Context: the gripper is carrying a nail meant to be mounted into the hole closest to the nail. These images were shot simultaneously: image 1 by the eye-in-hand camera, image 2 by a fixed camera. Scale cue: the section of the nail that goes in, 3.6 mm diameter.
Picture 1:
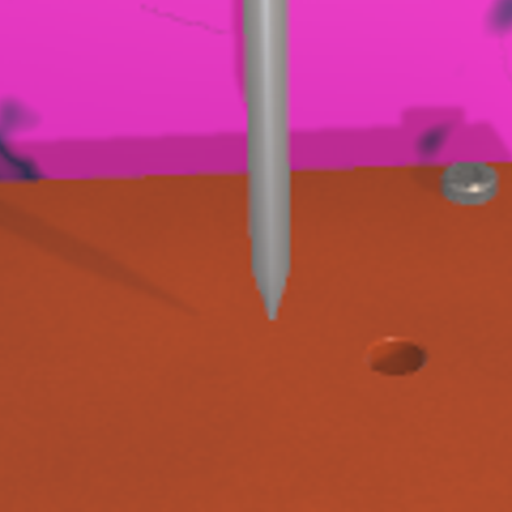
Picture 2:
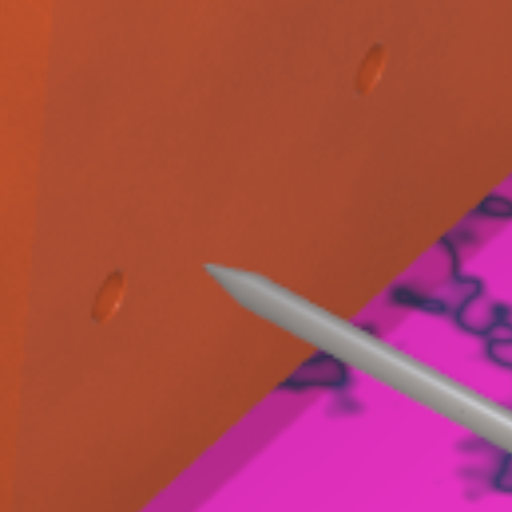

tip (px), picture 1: (272, 318)
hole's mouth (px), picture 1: (396, 355)
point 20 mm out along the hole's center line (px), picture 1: (400, 156)
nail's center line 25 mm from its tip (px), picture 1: (266, 44)
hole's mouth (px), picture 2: (109, 297)
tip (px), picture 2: (205, 265)
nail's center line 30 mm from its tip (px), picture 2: (457, 403)
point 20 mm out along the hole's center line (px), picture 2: (281, 378)
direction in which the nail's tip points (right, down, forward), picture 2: [-0.77, -0.47, 0.43]
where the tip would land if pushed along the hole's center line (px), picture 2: (174, 251)
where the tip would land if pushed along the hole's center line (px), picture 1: (273, 351)
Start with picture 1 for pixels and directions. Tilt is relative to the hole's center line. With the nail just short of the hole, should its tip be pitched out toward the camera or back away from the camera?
Back away from the camera
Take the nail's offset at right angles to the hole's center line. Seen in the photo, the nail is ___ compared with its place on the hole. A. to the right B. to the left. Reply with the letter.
B
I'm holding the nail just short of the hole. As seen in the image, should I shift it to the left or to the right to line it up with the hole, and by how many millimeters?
To the right, 11.7 mm
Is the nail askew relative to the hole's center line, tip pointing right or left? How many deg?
left, 1.3°
